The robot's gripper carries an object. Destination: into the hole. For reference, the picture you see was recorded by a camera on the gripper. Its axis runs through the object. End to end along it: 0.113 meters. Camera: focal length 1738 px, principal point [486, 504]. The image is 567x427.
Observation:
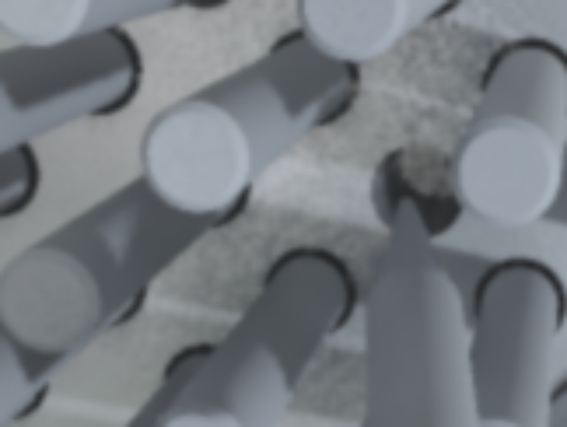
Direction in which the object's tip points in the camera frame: [-0.06, -0.47, 0.88]
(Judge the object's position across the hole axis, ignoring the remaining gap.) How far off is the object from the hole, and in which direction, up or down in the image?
2 mm up
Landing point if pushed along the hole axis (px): [421, 180]
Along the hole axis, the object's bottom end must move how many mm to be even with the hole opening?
Can't tell exactly when looking along the axis: about 0 to 26 mm. A side view would help.
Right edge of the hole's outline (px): [465, 192]
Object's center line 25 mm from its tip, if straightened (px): [384, 242]
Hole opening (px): [417, 192]
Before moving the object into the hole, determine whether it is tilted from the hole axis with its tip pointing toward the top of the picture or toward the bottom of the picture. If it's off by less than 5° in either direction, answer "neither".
Up
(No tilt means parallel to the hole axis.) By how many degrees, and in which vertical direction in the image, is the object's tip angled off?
8° up
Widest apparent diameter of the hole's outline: 97 px
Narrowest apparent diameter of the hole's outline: 94 px
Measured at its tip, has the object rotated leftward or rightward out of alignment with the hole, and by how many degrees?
Leftward, 7°
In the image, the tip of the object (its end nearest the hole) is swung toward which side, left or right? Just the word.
left
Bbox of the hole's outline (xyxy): [370, 144, 465, 239]
